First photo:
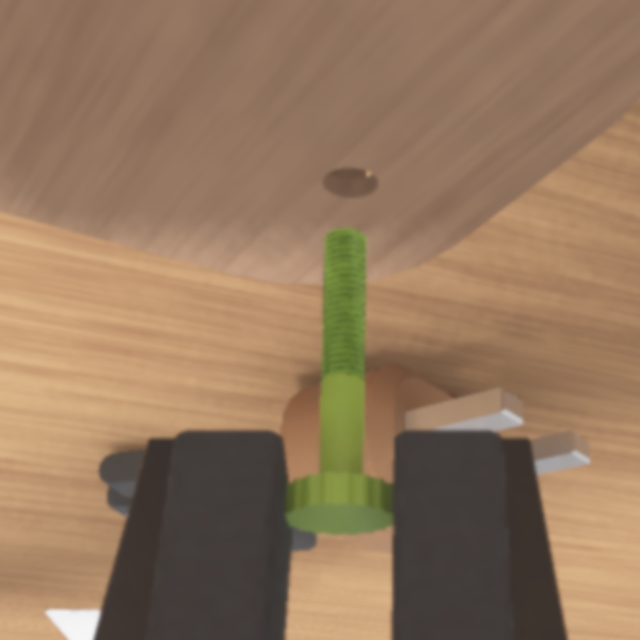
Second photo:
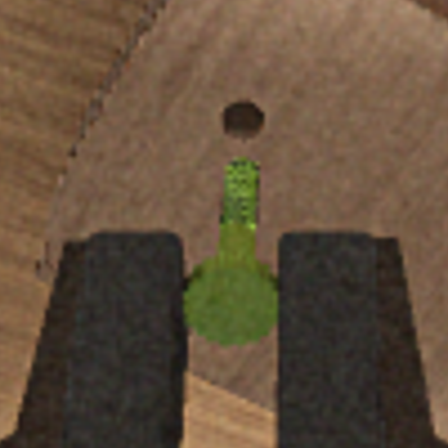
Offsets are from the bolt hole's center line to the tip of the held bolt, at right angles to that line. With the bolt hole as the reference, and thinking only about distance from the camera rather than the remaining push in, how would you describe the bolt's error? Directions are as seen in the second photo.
Further from the camera than the target
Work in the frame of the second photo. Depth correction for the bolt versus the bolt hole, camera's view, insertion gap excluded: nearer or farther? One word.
nearer
